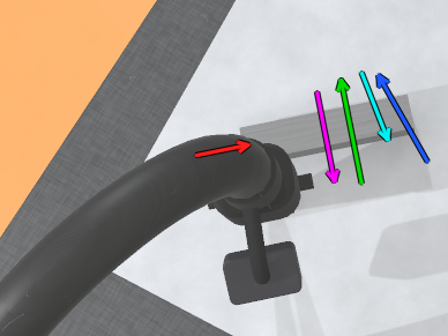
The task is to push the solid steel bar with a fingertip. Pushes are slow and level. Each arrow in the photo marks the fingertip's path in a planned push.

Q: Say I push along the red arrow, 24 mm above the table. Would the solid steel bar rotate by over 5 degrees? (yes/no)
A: no

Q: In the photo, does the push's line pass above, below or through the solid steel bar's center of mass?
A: Through it

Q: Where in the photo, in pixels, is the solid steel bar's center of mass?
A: [327, 130]

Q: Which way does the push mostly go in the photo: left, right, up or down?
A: right

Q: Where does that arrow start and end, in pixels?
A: From [196, 155] to [248, 144]
